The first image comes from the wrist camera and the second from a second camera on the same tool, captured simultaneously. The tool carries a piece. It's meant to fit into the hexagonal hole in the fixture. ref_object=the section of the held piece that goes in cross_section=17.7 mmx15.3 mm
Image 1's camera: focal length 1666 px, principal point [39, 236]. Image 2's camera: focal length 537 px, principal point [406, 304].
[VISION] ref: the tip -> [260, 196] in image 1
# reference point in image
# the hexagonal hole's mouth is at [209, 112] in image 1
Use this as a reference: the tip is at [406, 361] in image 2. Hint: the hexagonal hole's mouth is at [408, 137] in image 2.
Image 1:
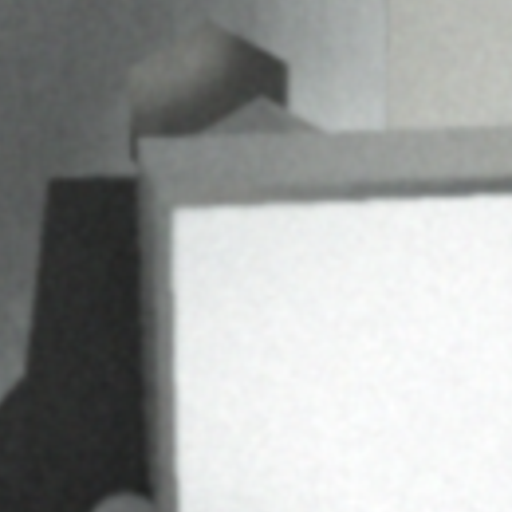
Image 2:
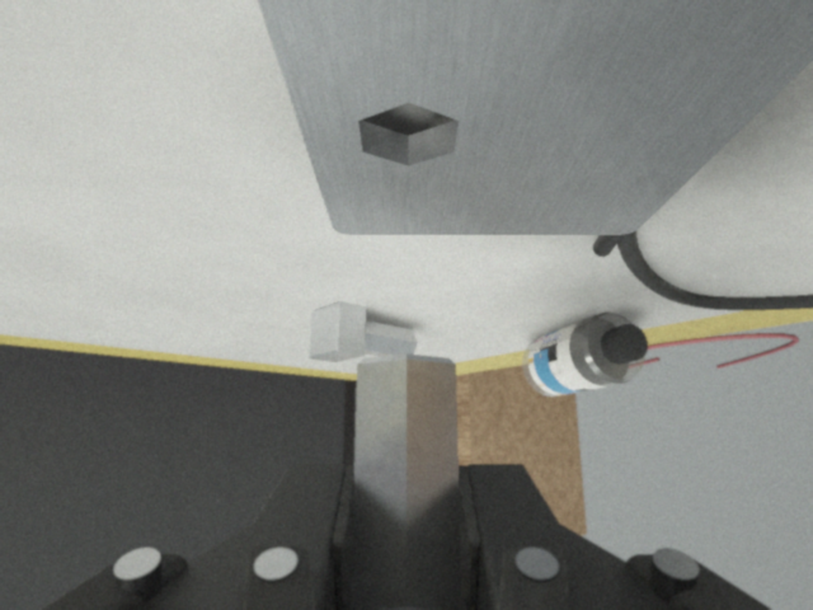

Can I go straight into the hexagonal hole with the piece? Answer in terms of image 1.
Yes. It's lined up and straight, so push it straight in.
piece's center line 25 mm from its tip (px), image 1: [304, 268]
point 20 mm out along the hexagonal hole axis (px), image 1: [229, 144]
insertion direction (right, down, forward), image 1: [0.00, -0.23, 0.97]
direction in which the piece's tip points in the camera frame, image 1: [0.00, -0.23, 0.97]
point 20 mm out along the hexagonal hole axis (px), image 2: [408, 237]
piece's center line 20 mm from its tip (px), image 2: [406, 490]
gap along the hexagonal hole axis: 42.1 mm
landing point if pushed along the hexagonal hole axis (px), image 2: [406, 135]
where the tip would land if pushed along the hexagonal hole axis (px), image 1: [212, 117]
